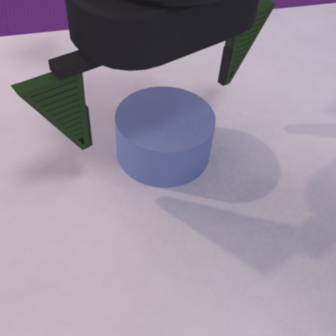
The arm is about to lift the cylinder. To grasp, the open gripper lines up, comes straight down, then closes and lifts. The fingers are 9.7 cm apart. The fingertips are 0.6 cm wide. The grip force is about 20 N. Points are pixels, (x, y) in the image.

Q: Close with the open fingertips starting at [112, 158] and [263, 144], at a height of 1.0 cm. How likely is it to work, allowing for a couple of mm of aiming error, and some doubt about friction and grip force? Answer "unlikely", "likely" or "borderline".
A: borderline
